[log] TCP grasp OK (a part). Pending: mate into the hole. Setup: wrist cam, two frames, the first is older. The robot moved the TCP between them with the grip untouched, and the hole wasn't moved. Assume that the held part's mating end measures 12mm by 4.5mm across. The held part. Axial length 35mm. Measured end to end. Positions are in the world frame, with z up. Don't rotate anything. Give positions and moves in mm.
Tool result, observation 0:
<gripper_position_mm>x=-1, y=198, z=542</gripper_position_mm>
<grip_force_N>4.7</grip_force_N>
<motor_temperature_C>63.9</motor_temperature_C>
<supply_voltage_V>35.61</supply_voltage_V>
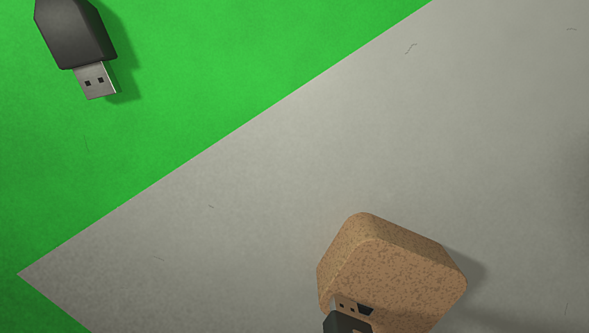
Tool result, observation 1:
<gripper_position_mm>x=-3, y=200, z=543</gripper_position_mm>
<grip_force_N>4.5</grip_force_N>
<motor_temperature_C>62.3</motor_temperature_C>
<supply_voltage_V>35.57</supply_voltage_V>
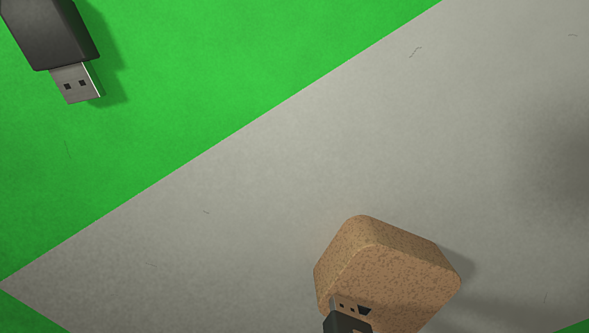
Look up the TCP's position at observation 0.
x=-1, y=198, z=542

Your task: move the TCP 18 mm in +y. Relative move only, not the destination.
x=0, y=18, z=0
